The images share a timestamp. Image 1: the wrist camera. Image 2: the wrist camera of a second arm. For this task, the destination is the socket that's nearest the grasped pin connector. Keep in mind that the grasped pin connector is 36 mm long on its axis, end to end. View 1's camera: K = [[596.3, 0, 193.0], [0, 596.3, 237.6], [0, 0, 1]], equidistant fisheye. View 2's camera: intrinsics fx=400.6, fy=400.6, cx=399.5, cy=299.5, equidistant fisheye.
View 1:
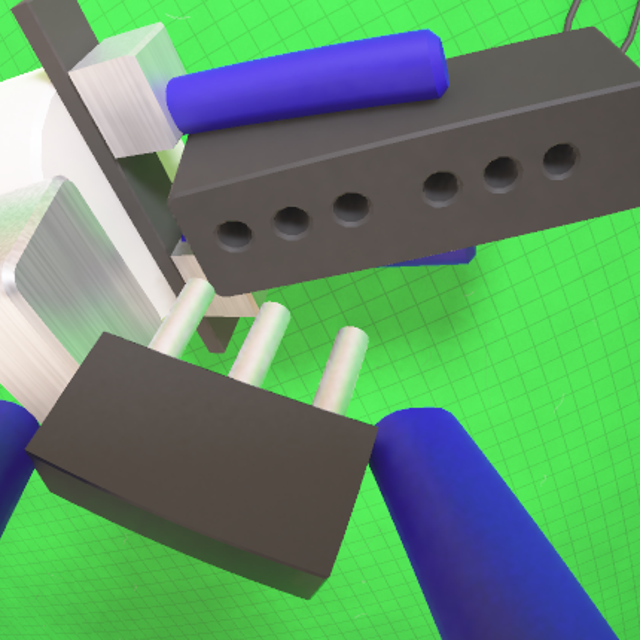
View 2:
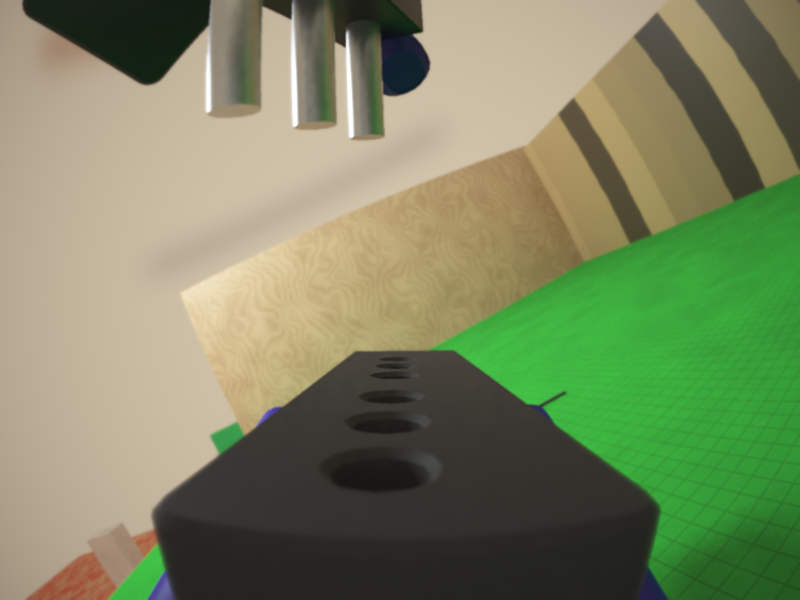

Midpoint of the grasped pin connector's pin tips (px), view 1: [275, 312]
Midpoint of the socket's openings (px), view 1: [291, 223]
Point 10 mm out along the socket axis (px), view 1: [290, 257]
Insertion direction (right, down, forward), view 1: [0.15, -0.64, 0.75]
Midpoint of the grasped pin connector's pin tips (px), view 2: [315, 126]
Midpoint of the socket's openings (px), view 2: [387, 421]
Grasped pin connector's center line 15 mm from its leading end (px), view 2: [313, 5]
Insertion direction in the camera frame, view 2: [0.01, 1.00, -0.03]
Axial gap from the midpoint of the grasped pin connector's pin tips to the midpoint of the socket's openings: 30.7 mm
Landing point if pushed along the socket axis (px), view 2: [312, 418]
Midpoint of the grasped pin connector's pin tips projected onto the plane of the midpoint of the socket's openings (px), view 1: [283, 191]

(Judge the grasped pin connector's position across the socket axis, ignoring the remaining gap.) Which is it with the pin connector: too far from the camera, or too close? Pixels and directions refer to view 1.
Too close to the camera, 7.4 mm.

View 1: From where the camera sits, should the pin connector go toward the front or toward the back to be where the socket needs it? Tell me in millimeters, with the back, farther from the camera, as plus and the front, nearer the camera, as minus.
+7.4 mm

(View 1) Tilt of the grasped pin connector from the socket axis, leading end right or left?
Right

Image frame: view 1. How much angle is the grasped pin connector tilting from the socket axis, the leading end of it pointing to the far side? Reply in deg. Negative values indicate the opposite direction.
-3.9

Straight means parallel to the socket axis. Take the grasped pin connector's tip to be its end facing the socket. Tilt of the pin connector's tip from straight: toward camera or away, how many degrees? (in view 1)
Toward, 3.9°

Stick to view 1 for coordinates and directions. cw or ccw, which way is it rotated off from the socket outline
cw

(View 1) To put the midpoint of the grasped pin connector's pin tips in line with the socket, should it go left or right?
Right

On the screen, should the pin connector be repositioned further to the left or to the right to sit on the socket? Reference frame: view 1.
It should be repositioned further to the right.

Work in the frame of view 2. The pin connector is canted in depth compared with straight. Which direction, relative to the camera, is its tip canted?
Away from the camera

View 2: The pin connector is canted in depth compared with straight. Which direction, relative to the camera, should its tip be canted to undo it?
Toward the camera
